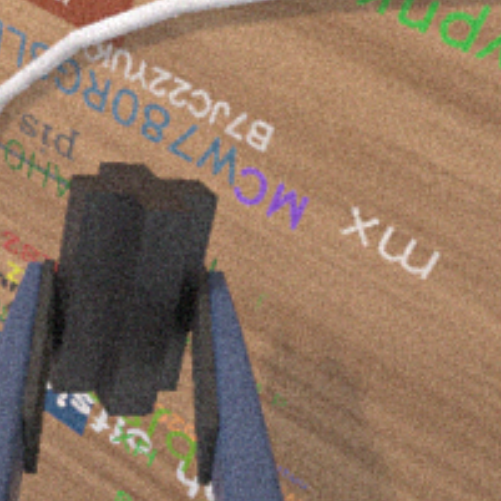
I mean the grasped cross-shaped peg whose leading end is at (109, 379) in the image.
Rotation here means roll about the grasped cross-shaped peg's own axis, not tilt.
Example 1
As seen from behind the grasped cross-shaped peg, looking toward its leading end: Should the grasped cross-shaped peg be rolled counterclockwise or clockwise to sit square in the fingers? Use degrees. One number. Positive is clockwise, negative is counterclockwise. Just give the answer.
+20
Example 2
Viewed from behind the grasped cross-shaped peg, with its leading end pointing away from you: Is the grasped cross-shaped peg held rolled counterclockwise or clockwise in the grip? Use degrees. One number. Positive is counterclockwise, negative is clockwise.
+20
